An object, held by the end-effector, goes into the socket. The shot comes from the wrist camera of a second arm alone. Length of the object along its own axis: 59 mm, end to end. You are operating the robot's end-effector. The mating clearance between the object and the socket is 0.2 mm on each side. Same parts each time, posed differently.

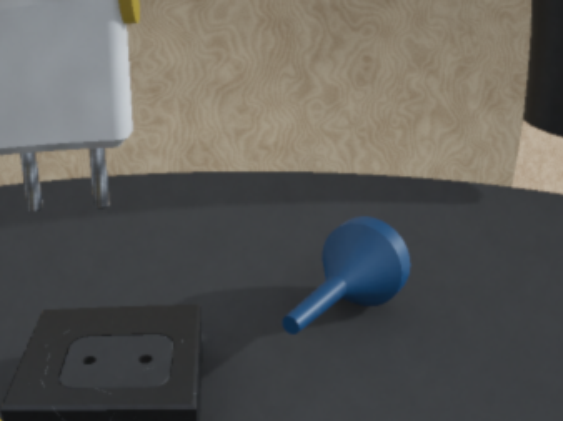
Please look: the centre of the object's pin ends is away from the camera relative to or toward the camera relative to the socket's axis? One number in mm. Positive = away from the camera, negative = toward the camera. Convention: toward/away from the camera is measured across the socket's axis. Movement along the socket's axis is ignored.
-2

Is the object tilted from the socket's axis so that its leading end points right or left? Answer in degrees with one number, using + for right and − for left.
-3

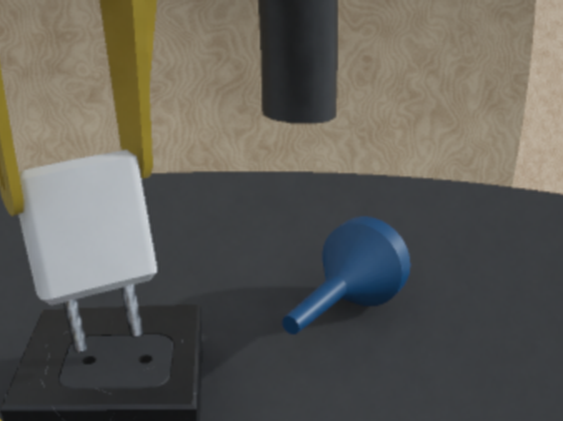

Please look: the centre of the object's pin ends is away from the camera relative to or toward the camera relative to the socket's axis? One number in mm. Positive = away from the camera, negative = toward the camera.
-1

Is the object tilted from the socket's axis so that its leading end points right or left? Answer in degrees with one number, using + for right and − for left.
3

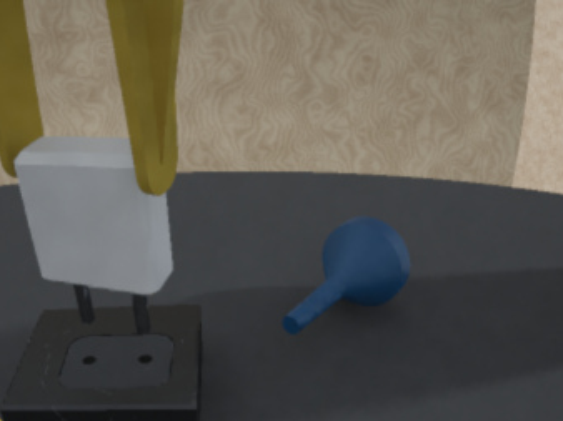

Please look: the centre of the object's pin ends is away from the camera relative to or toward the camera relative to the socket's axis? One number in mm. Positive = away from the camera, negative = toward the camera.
-6

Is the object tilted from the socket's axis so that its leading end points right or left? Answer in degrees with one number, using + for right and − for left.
1

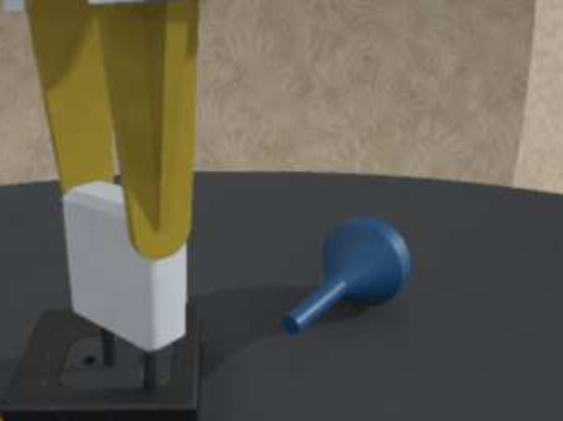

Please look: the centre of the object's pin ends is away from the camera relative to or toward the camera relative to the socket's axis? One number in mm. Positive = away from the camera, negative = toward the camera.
-10

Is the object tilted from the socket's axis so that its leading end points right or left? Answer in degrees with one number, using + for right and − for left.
-4

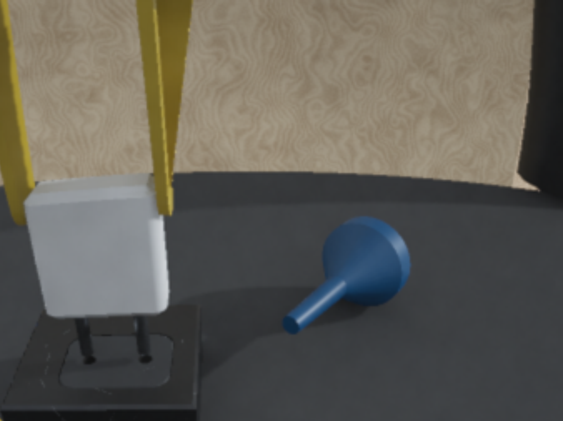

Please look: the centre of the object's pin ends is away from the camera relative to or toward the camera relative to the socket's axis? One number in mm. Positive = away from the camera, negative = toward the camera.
0

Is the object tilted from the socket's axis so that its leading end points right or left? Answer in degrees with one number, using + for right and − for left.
0

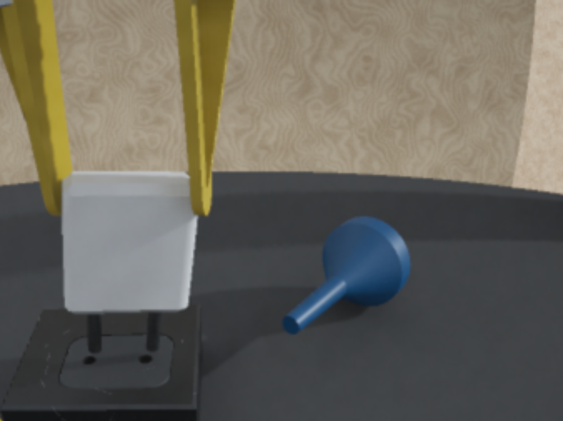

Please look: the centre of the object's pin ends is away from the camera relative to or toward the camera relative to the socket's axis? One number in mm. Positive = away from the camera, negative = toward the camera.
0

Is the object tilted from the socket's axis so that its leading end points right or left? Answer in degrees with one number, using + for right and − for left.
-8

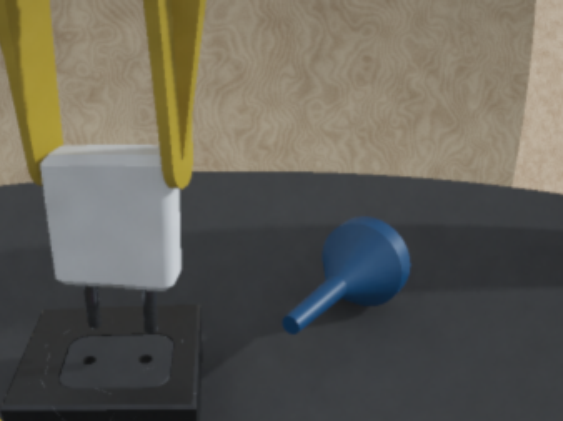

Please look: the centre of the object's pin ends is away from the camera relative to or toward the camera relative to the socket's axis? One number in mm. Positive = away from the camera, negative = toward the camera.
2

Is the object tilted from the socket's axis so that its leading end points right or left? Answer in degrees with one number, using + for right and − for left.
-3

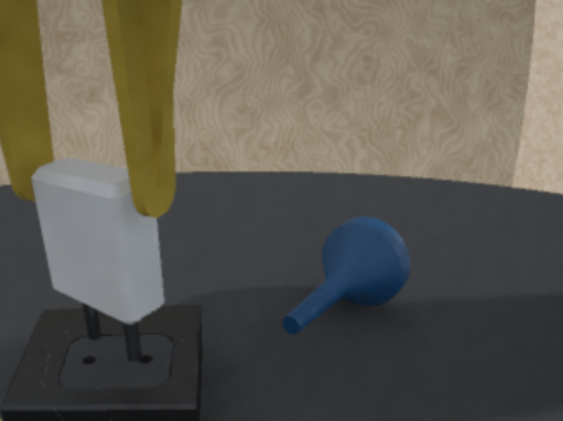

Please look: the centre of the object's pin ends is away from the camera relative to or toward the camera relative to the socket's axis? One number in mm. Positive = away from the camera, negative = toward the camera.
-4

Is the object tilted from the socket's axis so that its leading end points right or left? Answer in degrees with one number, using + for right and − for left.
0
